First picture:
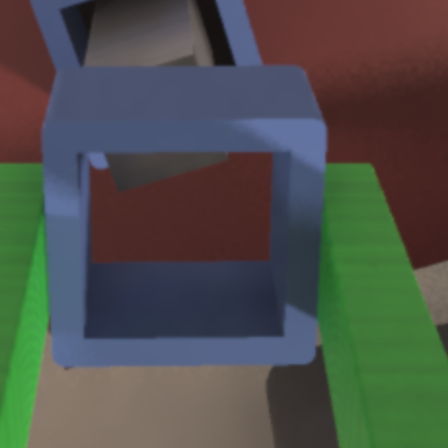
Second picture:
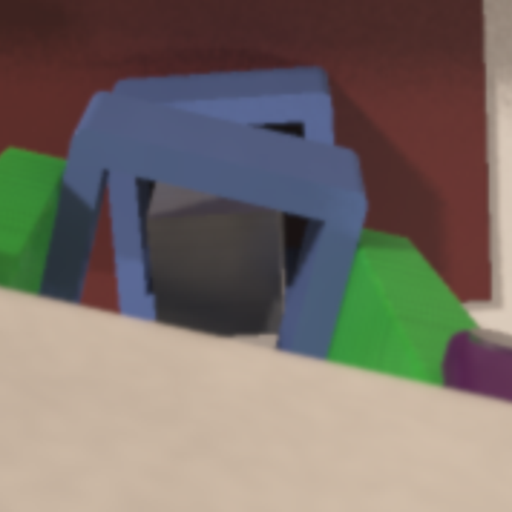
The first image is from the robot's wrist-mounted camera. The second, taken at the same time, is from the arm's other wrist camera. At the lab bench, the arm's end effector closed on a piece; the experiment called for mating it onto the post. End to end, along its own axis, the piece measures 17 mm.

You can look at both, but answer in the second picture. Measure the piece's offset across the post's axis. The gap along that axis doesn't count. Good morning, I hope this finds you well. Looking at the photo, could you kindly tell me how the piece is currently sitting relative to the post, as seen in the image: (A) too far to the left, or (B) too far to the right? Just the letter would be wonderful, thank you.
A
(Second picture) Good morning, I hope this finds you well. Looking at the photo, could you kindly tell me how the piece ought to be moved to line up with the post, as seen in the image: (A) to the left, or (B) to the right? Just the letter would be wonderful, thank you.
B
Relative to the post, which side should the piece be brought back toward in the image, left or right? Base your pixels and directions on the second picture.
Right
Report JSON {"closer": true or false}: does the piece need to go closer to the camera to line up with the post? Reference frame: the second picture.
{"closer": false}
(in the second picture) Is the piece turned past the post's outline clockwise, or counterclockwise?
clockwise
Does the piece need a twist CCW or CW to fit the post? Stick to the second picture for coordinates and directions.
It needs a 17.6° twist CCW.
